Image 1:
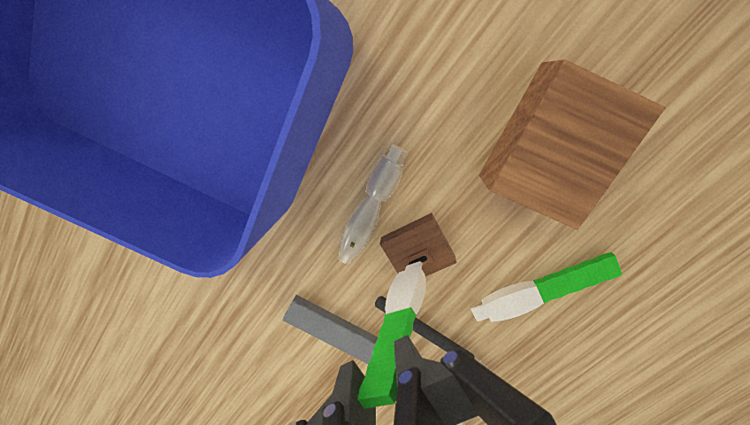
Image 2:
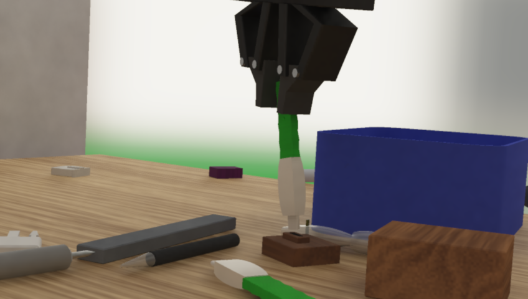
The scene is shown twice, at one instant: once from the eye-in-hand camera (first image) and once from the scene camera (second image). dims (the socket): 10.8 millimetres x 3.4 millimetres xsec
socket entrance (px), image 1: x=417, y=261
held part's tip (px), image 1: x=414, y=265
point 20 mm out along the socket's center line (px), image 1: x=418, y=281
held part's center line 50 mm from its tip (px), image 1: x=394, y=334
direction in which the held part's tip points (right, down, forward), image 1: [0.26, -0.44, 0.86]
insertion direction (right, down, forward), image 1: [0.10, -0.35, 0.93]
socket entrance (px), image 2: x=296, y=234
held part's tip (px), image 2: x=294, y=229
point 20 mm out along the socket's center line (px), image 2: x=298, y=197
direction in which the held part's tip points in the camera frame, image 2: [0.06, 1.00, -0.07]
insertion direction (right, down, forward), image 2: [-0.06, 0.99, 0.08]
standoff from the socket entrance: 2.3 mm
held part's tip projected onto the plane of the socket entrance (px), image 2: x=293, y=233
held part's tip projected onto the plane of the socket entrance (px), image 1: x=414, y=263
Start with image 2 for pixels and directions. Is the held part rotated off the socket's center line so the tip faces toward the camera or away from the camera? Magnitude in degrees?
toward, 9°
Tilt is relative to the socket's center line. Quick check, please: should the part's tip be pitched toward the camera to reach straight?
No
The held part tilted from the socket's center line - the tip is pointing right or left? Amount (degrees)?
right, 7°
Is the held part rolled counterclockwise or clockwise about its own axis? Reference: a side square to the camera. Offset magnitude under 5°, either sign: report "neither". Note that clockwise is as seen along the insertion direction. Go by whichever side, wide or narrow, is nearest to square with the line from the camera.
counterclockwise
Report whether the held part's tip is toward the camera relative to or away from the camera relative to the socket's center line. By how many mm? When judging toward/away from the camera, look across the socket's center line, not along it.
away, 1.9 mm
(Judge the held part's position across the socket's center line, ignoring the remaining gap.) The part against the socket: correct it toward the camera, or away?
toward the camera
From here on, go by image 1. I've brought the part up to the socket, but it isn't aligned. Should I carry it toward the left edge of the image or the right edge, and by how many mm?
The right edge, 2.1 mm
